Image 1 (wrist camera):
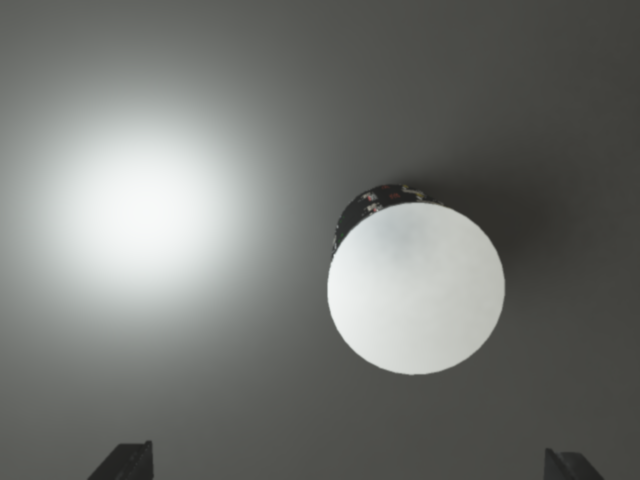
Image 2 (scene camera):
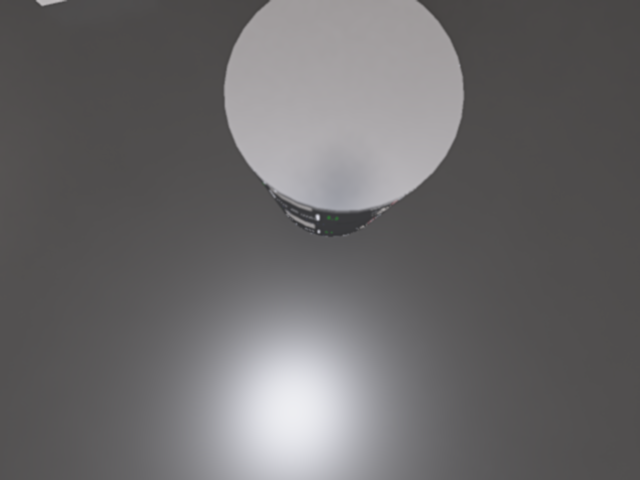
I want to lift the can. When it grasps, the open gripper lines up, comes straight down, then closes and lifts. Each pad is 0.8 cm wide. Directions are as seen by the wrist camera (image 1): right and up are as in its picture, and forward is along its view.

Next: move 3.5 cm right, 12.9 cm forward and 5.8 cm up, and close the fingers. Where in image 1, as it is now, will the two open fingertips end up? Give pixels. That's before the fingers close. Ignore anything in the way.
(327, 200) and (508, 200)

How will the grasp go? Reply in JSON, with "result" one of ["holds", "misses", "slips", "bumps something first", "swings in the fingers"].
{"result": "slips"}

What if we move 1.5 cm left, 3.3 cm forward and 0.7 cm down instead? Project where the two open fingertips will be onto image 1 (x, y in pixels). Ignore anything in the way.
(130, 438) and (430, 444)
